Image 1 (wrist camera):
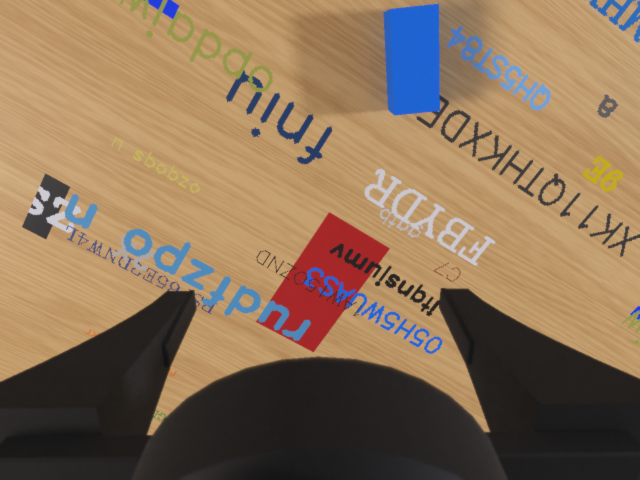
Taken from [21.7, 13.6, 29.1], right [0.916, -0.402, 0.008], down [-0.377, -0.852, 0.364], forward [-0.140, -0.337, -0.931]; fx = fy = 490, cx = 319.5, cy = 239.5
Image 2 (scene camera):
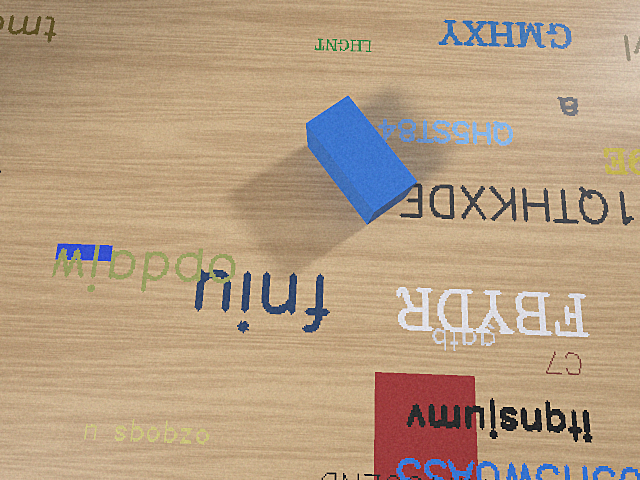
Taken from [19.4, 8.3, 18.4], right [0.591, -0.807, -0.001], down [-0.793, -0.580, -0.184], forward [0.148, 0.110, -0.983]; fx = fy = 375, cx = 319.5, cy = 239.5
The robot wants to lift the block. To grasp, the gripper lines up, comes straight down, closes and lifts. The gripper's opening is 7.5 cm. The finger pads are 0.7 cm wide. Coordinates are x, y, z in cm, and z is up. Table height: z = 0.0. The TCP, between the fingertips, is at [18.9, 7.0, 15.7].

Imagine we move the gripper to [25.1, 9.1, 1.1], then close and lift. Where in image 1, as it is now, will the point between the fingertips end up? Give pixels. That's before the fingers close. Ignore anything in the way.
[404, 102]

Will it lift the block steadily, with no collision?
Yes
